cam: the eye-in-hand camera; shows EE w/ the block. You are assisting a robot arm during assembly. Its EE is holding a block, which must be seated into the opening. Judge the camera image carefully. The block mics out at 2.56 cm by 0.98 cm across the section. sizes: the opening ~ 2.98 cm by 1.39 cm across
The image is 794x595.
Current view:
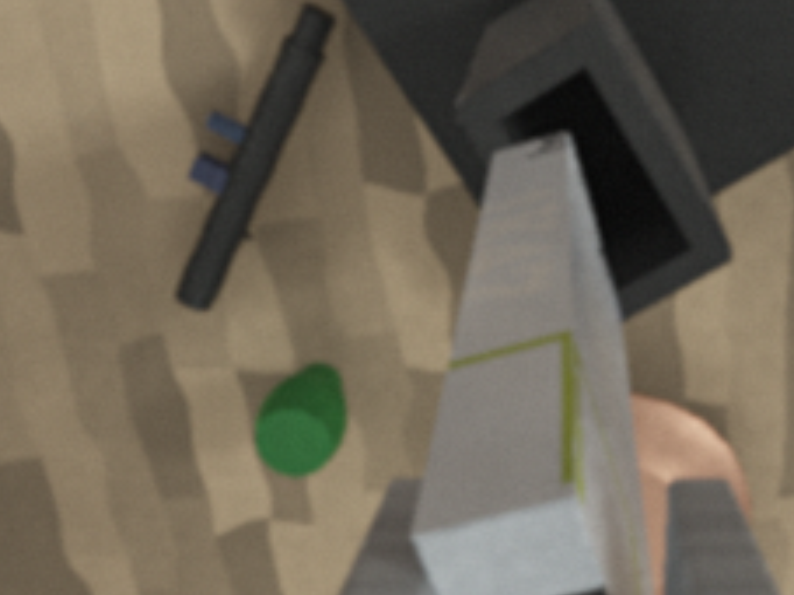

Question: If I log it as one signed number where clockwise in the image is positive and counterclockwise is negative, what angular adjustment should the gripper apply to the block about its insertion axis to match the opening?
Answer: -15°

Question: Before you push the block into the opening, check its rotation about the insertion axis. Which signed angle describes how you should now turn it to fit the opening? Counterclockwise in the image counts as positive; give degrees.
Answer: +15°

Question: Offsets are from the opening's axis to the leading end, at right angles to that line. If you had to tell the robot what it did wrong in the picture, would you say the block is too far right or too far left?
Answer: I'd say it's too far left.

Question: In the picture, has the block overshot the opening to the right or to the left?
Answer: It has overshot to the left.

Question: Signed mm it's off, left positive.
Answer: 5.5 mm

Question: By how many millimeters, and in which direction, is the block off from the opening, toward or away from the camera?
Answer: 3.2 mm away from the camera

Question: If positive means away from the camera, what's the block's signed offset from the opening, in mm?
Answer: +3.2 mm

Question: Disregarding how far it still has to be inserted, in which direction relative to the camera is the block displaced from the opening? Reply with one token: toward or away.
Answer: away
